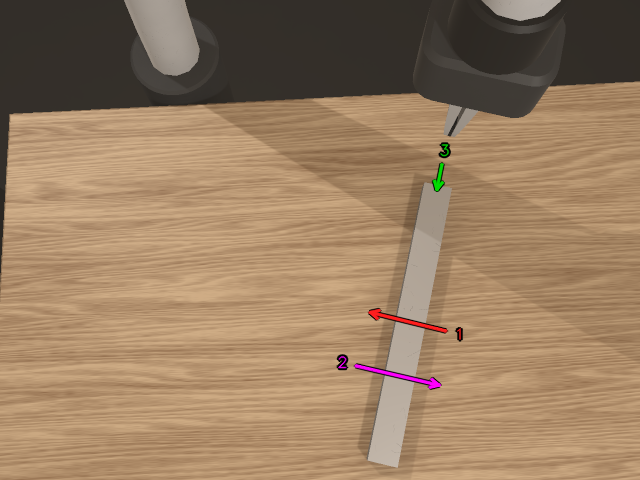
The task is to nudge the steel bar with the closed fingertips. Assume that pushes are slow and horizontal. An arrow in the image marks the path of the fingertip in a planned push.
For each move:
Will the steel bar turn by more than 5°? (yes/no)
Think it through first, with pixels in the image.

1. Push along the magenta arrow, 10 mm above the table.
Center of mass: (410, 319)
Path: (356, 365) to (438, 385)
Looking along the push, its line passes 53 mm right of the center of mass.
Pushing on the right turns it counterclockwise.
Answer: yes
